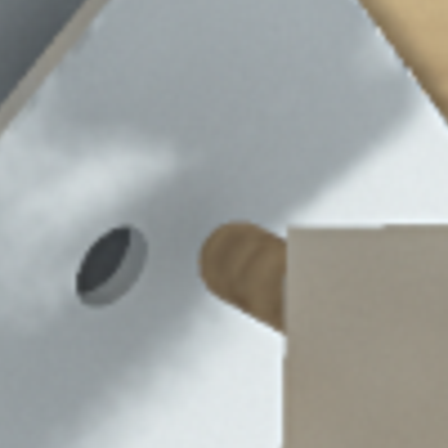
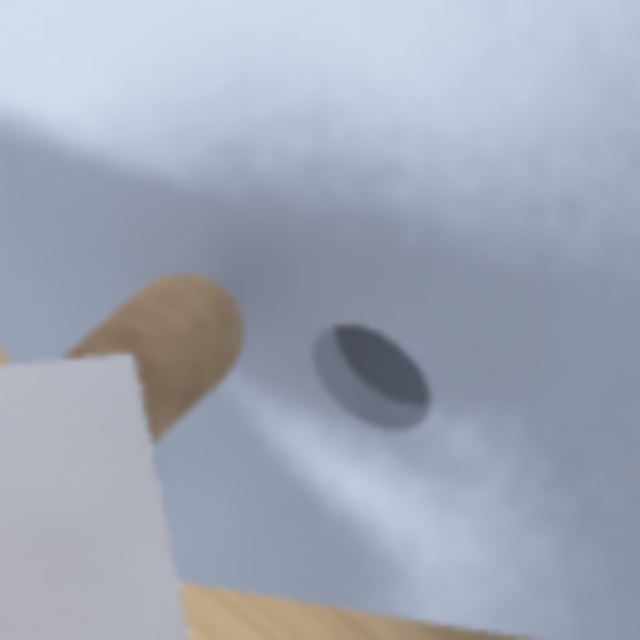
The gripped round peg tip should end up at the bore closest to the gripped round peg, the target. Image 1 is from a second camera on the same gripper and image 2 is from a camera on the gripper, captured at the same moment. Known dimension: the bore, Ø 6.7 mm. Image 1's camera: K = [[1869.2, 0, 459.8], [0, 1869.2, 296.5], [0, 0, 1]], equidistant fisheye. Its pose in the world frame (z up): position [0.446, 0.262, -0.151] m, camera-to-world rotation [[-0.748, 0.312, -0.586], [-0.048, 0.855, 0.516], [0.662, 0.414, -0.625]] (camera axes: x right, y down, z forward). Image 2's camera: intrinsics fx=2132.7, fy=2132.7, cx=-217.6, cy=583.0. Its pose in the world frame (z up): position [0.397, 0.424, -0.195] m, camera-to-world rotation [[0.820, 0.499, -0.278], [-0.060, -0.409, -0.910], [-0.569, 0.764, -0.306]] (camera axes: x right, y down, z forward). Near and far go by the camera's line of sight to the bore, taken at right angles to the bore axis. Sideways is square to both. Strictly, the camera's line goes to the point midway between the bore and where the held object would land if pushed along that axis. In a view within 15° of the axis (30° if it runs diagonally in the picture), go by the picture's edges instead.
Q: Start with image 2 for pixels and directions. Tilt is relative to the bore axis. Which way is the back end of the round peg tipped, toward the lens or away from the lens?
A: Away from the lens

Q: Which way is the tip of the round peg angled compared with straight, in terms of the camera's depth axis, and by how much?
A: Toward the camera, 4°

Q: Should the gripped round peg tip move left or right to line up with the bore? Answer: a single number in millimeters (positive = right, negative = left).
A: +8

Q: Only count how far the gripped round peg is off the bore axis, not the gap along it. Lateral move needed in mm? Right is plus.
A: 8 mm
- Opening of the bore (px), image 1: (112, 266)
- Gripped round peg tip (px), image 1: (210, 246)
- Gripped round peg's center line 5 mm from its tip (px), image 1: (259, 273)
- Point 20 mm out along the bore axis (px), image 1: (301, 410)
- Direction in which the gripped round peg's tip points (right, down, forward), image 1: [-0.79, -0.41, 0.47]
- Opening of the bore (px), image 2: (370, 378)
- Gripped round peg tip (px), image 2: (220, 299)
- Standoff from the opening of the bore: 2 mm
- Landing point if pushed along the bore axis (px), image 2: (238, 281)
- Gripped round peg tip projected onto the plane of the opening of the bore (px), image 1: (197, 236)

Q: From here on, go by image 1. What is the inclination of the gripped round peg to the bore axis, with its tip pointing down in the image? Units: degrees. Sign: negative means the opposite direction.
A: +6
